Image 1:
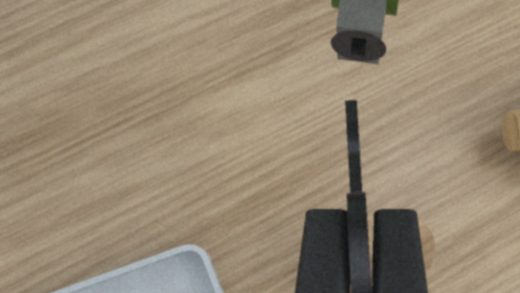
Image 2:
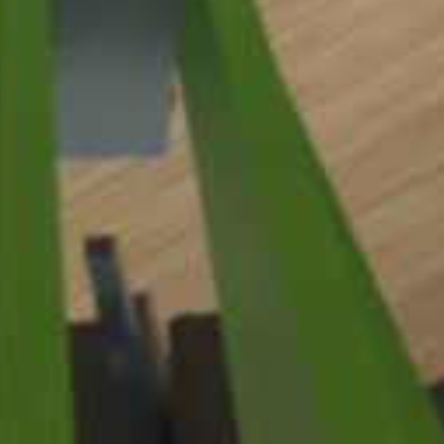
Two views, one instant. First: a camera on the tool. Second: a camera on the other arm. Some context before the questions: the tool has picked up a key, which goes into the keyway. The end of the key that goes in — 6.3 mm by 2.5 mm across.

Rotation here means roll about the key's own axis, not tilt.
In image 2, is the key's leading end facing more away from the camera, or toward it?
toward
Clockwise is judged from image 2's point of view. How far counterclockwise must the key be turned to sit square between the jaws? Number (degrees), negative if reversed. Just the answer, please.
+1
